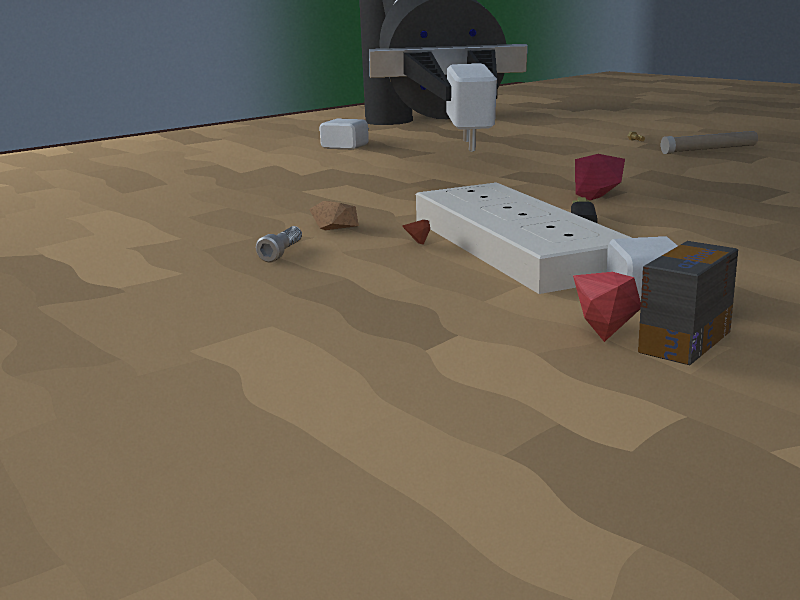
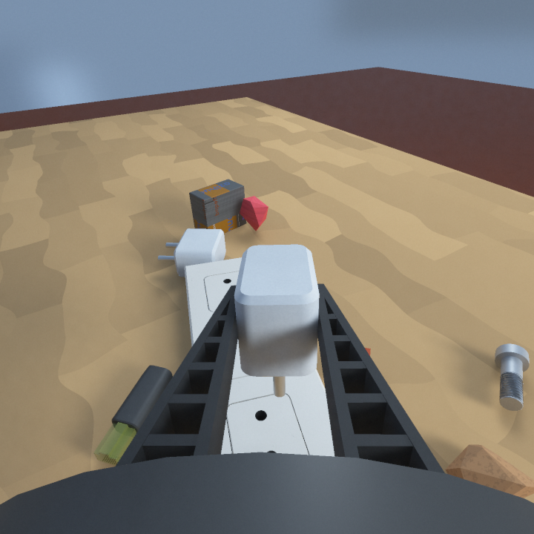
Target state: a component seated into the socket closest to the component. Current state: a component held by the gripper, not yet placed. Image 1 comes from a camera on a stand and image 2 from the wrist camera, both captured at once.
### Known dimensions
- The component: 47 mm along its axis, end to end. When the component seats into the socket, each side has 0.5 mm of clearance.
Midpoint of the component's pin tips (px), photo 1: x=469, y=145
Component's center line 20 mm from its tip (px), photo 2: x=278, y=333
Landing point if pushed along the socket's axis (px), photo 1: x=469, y=196
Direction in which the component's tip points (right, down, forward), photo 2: [0.04, 0.89, 0.46]
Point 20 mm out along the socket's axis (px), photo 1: x=477, y=163
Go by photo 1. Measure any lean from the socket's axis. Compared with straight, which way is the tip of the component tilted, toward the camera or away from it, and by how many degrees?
Away from the camera, 7.7°
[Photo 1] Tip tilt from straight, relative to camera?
7.7° away from the camera.
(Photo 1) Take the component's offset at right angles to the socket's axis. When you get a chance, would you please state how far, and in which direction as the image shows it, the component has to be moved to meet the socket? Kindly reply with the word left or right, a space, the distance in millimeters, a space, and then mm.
right 4.8 mm
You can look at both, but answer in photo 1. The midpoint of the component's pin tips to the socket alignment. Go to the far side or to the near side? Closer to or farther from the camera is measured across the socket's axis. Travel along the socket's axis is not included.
Far side
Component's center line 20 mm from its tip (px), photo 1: x=470, y=114
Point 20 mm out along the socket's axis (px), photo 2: x=264, y=407
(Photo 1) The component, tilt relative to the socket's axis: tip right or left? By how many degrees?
Left, 2.3 degrees
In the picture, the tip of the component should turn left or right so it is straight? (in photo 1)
right
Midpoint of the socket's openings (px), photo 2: x=265, y=435
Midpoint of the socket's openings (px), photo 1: x=477, y=193
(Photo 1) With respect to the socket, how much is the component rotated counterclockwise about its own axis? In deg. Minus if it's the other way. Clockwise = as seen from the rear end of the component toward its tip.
-15.0
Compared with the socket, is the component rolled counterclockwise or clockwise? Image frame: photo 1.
Clockwise
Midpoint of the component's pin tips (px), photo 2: x=279, y=374
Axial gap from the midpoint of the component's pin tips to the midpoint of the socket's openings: 32.6 mm
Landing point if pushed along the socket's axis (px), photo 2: x=280, y=422
